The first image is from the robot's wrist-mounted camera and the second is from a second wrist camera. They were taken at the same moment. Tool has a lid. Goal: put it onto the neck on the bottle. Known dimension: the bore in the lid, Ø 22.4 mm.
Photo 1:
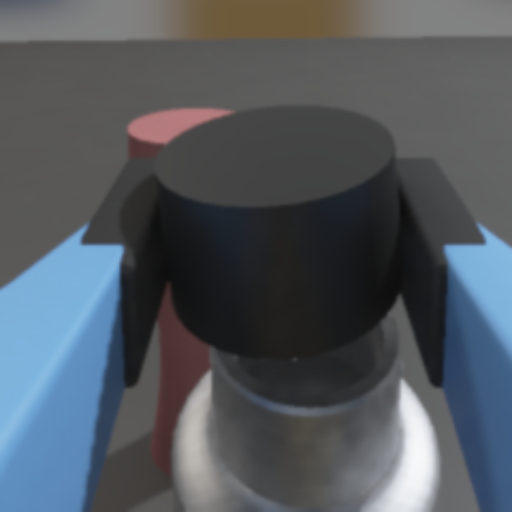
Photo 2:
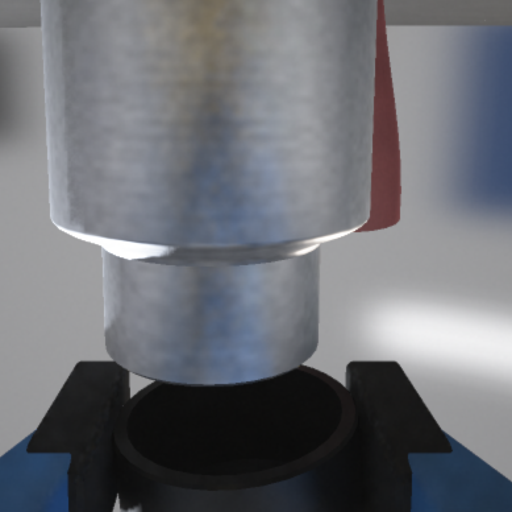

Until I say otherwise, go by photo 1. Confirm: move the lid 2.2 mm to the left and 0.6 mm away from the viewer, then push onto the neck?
No. That move goes the wrong way. Swing the lid's tail end 5° to the right, pivoting on its leading end. Shift the lid 2.2 mm to the right and 0.6 mm away from the viewer. Then push it straight on.
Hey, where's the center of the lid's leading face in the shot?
[286, 272]
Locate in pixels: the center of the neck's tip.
[305, 329]
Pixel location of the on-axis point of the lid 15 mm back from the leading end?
[274, 146]
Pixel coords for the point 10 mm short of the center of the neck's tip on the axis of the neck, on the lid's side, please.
[306, 248]
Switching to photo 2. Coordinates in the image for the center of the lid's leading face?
[234, 409]
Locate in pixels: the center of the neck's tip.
[212, 339]
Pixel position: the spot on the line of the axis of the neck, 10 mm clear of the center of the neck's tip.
[212, 429]
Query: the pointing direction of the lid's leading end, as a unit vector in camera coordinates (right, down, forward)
[-0.09, -0.99, -0.14]
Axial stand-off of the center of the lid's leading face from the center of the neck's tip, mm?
7.4 mm
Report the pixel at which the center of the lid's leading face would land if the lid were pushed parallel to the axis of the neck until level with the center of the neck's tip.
[234, 341]
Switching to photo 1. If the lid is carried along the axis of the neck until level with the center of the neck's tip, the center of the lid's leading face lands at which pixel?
[286, 332]
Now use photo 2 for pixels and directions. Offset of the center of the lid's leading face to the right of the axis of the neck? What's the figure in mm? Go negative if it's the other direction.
2.2
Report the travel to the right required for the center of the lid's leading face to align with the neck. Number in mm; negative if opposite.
-2.2
